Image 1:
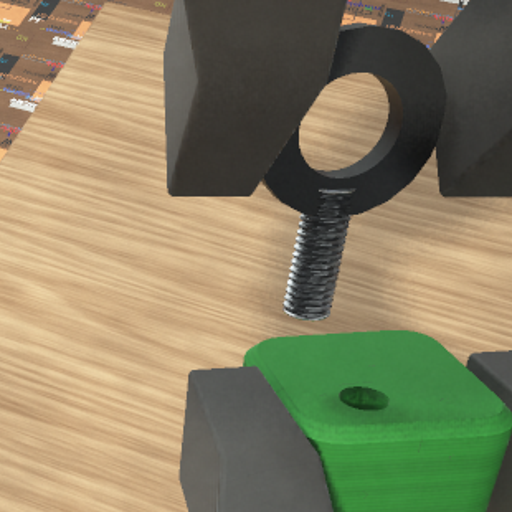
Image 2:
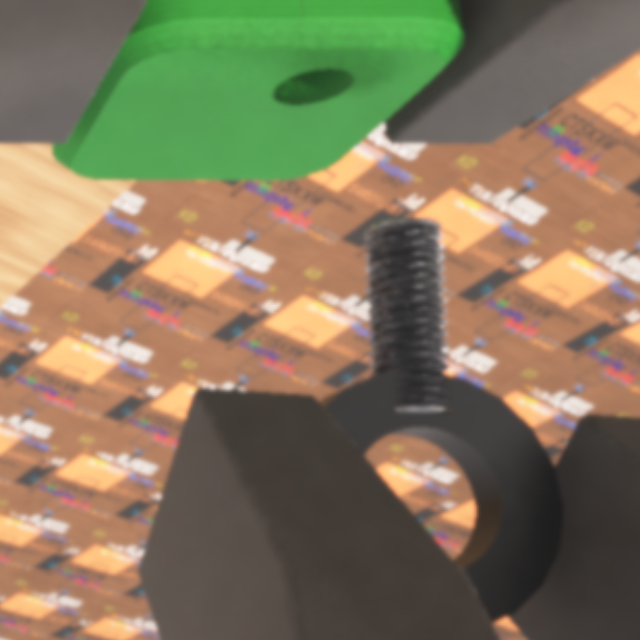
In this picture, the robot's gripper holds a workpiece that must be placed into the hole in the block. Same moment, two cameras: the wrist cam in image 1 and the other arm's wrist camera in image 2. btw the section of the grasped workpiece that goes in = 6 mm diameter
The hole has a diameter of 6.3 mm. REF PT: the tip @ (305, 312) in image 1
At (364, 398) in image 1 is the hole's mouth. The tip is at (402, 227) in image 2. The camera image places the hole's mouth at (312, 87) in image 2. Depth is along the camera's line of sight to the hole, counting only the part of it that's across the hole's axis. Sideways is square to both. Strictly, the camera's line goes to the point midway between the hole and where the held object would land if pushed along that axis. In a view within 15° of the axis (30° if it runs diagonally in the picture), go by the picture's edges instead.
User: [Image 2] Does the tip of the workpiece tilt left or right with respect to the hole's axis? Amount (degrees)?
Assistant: Right, 4°
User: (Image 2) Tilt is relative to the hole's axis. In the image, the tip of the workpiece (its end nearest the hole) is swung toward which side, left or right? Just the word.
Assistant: right
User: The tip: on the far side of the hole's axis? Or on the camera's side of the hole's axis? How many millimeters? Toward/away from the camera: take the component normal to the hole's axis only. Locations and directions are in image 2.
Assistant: Far side, 7 mm
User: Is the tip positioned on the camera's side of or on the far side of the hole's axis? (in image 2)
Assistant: Far side
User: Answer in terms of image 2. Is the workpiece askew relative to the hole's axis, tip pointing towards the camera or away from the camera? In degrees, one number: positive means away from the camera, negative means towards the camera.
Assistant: -1
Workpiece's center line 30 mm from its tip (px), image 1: (355, 67)
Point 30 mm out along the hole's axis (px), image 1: (412, 175)
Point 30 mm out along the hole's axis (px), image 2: (350, 428)
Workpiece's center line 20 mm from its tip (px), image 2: (413, 456)
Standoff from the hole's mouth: 11 mm
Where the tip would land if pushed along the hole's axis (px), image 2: (387, 107)
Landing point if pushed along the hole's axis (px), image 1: (292, 388)
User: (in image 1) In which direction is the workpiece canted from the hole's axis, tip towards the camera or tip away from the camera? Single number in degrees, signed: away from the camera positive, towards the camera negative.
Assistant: -4
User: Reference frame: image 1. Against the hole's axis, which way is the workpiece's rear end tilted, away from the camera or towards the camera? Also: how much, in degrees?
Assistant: Away, 4°
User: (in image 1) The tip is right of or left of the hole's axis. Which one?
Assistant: Left
